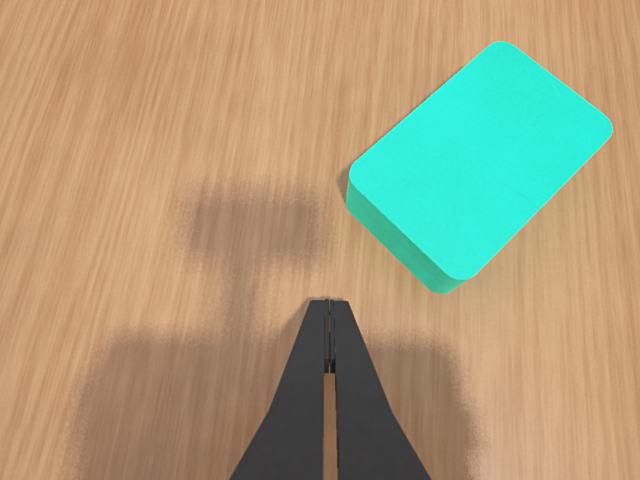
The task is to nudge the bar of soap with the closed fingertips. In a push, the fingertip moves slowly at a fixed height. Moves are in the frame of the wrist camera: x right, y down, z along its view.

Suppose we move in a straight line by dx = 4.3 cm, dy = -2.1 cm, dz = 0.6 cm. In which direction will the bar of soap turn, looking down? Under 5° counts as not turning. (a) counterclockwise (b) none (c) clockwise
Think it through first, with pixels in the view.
The push goes from [329, 305] to [456, 242].
In the view, it goes mostly right.
The center of mass is at [471, 166]. Projected to the push's height, it's at [465, 174].
The push's line passes below the center of mass.
Pushing right, below the center of mass, turns it counterclockwise.
Answer: a

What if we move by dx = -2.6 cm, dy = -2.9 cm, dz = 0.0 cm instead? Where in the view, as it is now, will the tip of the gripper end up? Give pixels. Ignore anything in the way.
[248, 217]

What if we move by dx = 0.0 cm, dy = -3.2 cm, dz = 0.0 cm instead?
[329, 207]
